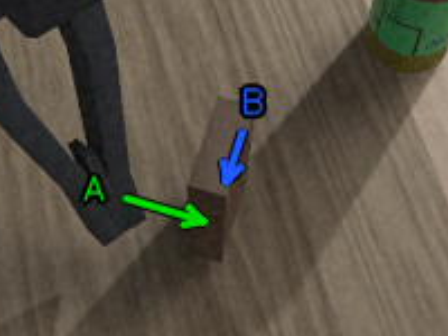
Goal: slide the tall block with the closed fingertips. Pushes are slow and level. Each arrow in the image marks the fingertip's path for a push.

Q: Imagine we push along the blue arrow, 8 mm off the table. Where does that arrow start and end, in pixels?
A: From (242, 132) to (226, 181)

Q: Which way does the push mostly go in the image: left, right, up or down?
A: down

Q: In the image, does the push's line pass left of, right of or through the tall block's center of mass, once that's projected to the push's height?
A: Through it

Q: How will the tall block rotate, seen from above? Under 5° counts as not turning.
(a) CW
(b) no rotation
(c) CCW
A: b
